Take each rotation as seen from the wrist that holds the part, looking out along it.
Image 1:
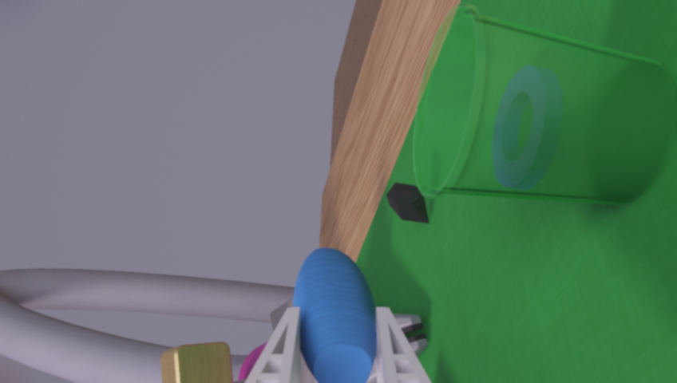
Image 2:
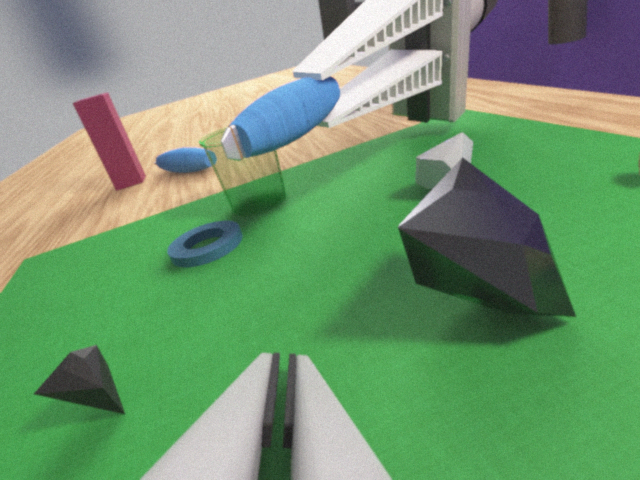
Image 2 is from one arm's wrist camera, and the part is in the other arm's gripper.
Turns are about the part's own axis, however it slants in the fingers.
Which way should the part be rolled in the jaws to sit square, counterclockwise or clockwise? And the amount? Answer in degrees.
counterclockwise, 9°
